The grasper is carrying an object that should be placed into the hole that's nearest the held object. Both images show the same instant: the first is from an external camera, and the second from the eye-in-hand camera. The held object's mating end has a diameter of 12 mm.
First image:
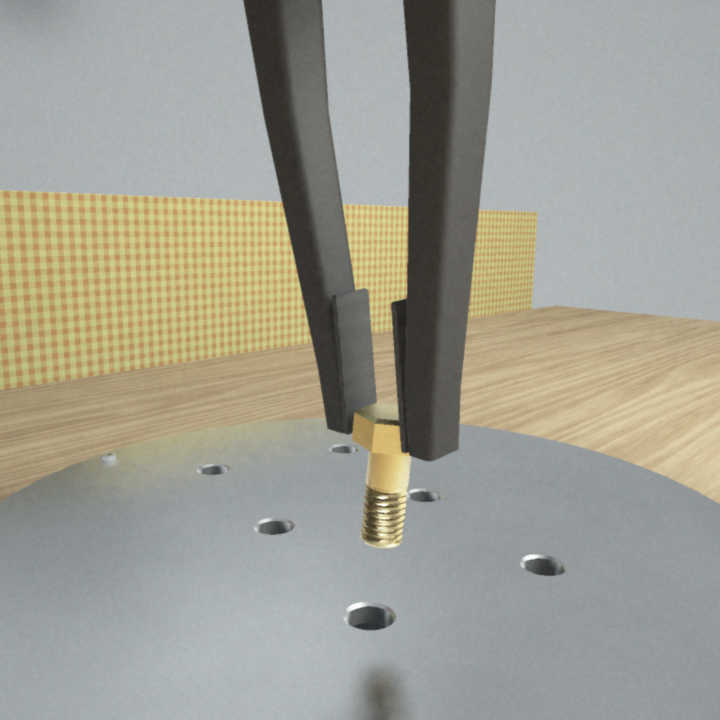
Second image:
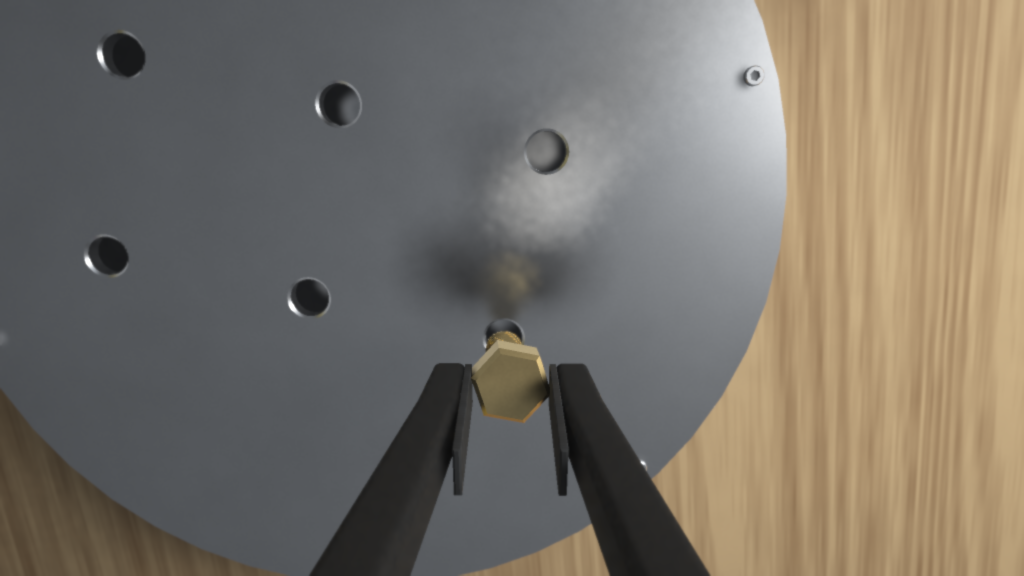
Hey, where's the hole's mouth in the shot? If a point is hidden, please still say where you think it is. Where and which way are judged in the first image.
(369, 615)

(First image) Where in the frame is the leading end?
(380, 539)

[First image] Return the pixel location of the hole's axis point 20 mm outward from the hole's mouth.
(370, 549)

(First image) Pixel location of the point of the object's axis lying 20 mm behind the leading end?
(388, 471)

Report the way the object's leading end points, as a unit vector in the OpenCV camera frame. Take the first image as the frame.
[-0.10, 0.98, 0.18]

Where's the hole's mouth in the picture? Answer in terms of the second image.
(503, 338)

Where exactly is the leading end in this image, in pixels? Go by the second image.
(503, 348)

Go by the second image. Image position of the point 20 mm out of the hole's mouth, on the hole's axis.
(503, 358)

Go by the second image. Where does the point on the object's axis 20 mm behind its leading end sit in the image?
(507, 367)

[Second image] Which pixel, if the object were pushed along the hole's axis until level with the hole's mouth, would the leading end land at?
(503, 328)

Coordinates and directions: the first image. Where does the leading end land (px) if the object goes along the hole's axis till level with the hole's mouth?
(379, 611)

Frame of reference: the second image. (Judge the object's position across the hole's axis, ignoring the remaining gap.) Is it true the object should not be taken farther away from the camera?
No

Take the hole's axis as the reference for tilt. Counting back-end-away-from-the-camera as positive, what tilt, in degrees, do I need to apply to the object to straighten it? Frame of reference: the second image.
3.3 degrees

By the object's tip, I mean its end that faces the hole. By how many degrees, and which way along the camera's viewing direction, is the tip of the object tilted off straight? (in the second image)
3.3° away from the camera

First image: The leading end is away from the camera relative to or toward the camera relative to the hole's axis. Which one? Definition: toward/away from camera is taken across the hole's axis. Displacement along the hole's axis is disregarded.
Away

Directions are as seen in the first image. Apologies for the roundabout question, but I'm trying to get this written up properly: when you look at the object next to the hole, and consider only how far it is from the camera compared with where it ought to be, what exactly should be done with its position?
Move it closer to the camera
